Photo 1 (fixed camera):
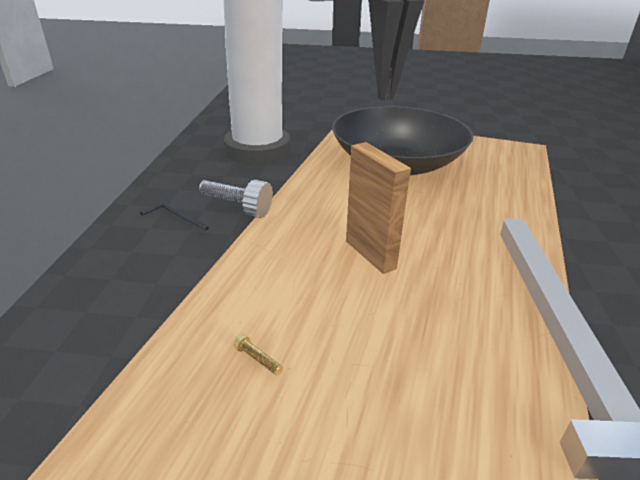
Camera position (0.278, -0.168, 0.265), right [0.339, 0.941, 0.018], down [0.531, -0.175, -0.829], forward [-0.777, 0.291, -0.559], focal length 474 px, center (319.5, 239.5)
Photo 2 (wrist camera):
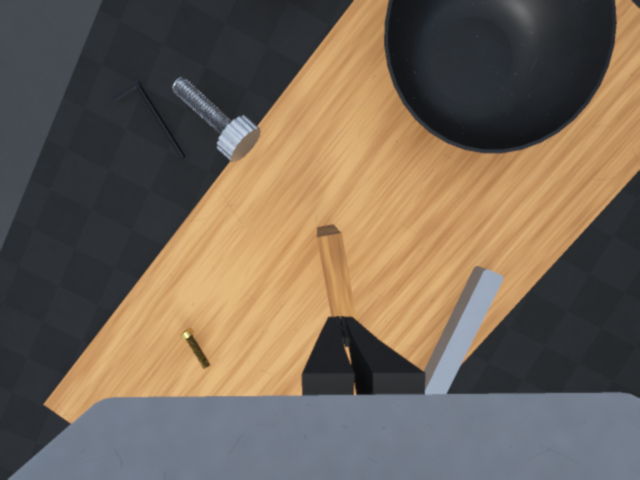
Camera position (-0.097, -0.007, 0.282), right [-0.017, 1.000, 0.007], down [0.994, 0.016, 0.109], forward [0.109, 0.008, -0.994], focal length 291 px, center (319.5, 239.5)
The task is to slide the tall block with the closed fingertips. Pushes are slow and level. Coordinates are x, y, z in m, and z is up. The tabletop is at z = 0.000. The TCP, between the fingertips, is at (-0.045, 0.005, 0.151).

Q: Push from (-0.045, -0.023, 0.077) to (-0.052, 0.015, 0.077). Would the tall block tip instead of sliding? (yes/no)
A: yes
